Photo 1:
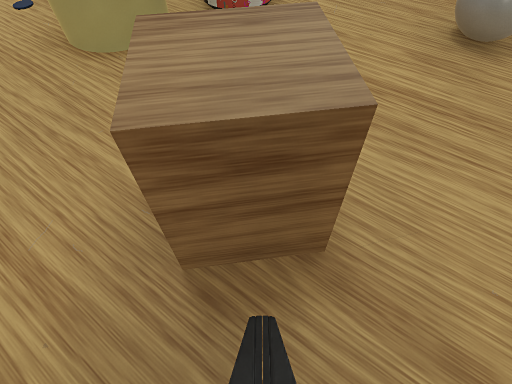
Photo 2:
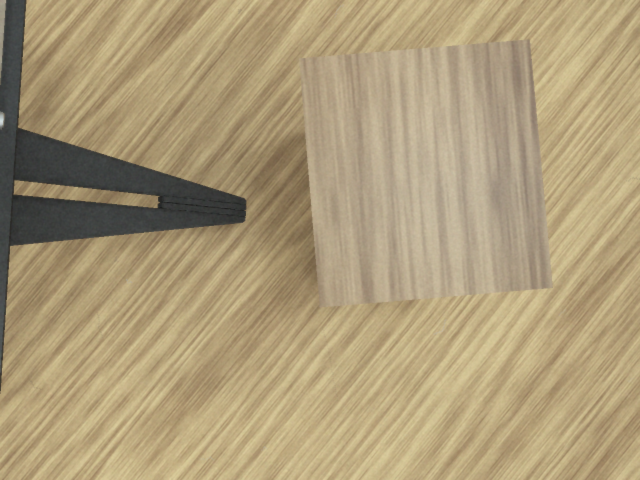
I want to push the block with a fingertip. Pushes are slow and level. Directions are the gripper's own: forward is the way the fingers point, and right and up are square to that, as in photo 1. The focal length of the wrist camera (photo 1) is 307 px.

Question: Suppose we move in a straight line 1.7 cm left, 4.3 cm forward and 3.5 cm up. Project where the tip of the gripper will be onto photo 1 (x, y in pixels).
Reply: (226, 204)

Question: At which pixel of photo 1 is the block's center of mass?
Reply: (243, 149)

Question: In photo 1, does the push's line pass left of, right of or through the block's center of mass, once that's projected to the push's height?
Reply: Left of it

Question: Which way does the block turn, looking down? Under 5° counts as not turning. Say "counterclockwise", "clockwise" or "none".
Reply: clockwise
